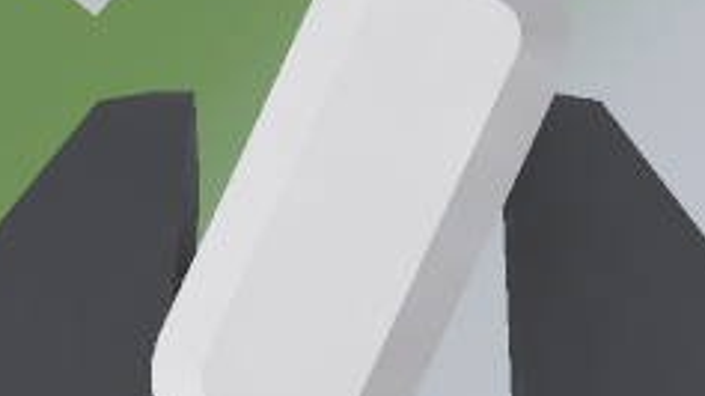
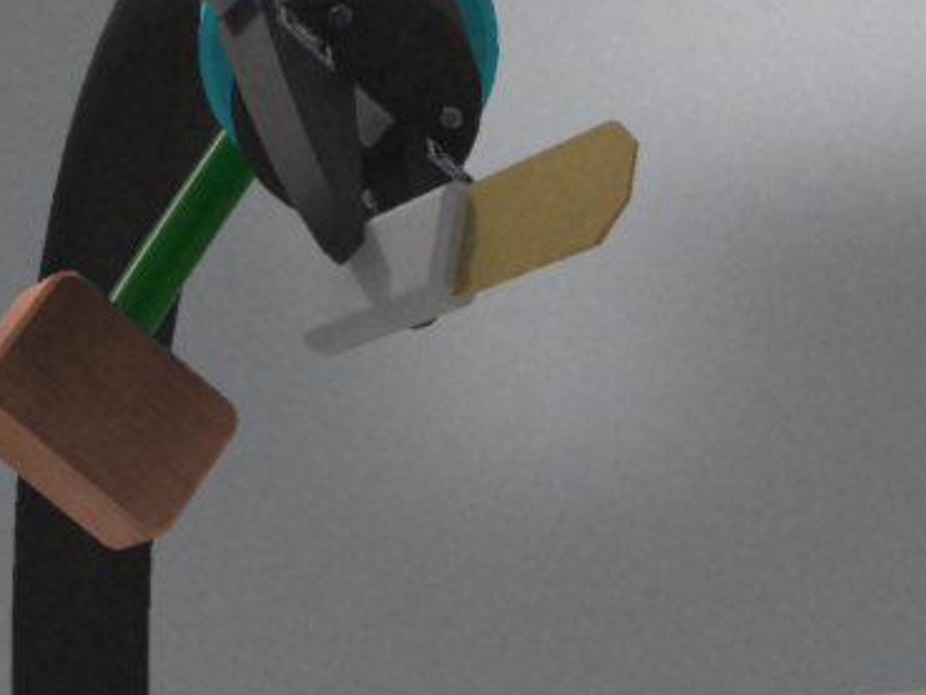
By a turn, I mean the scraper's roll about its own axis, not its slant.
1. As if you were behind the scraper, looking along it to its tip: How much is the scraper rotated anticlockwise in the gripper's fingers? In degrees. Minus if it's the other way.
-24.7
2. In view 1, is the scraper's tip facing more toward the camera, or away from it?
Away
